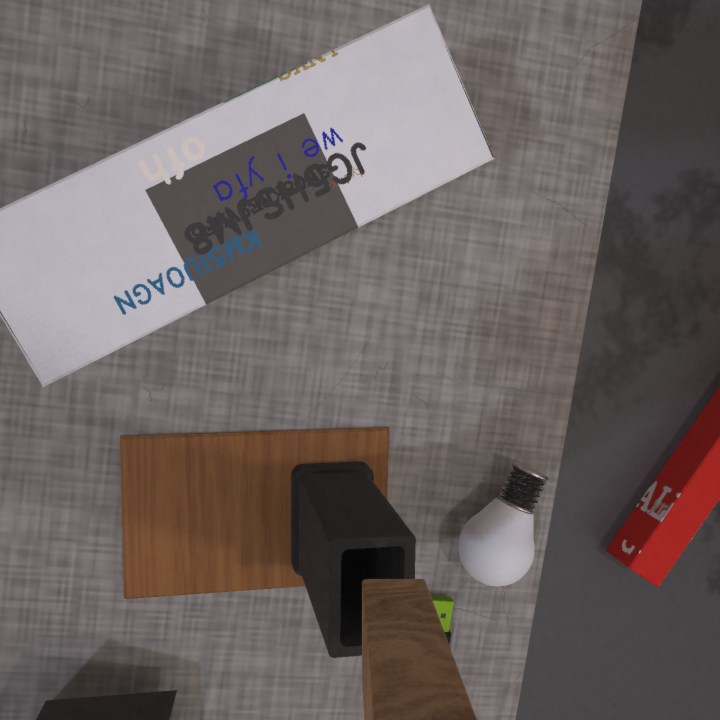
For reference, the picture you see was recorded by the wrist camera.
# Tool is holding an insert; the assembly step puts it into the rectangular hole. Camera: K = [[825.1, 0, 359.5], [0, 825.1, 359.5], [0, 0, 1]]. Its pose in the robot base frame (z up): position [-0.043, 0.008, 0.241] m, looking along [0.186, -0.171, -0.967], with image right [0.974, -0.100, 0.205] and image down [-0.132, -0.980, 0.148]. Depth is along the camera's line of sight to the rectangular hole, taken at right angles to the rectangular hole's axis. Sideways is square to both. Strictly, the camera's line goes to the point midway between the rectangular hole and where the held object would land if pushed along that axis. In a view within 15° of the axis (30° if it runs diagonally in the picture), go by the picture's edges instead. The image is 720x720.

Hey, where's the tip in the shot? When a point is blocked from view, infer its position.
[393, 631]

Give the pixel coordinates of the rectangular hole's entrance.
[372, 596]

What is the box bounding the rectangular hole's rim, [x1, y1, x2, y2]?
[340, 545, 404, 647]

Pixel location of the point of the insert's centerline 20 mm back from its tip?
[399, 661]

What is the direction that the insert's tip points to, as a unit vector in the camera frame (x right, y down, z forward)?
[-0.02, 0.00, 1.00]

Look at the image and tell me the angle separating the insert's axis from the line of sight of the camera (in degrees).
18

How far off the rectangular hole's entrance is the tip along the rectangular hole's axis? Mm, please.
23.5 mm

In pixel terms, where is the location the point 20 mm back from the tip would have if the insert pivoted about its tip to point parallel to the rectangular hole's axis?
[416, 673]

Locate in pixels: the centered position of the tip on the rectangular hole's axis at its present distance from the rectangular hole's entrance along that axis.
[393, 637]

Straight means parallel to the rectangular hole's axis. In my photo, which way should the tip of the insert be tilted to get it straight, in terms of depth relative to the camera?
Toward the camera

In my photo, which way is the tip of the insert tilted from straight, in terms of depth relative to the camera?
Away from the camera

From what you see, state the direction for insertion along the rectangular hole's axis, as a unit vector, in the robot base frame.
[0.00, 0.00, -1.00]

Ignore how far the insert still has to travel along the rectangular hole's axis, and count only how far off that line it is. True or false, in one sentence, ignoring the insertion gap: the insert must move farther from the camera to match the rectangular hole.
True, it must move farther from the camera.

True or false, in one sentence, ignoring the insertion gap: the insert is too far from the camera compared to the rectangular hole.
False, it is not too far from the camera.

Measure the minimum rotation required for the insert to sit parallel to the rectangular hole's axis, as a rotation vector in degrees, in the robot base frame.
[10, 10, 0]

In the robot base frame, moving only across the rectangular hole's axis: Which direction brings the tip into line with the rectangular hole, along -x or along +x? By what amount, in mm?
0.2 mm -x
